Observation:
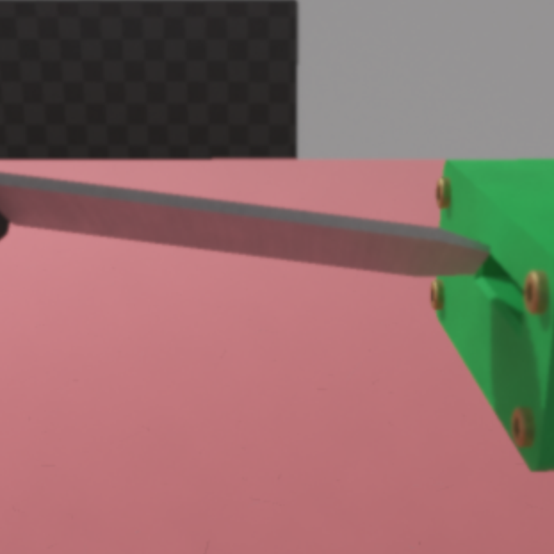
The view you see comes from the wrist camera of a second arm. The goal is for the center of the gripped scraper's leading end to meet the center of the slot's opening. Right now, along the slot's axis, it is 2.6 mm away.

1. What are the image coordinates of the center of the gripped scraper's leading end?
(482, 261)

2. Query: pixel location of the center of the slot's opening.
(497, 285)

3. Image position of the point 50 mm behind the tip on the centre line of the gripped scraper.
(145, 218)

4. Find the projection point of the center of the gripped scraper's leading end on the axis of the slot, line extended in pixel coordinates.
(480, 286)

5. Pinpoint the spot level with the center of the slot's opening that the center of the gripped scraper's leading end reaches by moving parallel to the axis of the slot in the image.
(499, 260)

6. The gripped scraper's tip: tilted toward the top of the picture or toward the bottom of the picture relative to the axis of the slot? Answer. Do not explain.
Down

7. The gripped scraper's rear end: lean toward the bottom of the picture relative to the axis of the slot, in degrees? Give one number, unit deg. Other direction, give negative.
-8

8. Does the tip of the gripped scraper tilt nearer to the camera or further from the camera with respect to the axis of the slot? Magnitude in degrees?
Nearer, 6 degrees

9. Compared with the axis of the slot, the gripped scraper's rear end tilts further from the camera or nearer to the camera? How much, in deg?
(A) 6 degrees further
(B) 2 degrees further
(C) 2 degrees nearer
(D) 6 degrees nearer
A

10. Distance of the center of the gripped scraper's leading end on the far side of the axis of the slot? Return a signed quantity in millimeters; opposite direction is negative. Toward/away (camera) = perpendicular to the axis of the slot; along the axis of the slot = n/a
-1.0

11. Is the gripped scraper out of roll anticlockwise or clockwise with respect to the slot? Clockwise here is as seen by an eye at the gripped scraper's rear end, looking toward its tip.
Anticlockwise
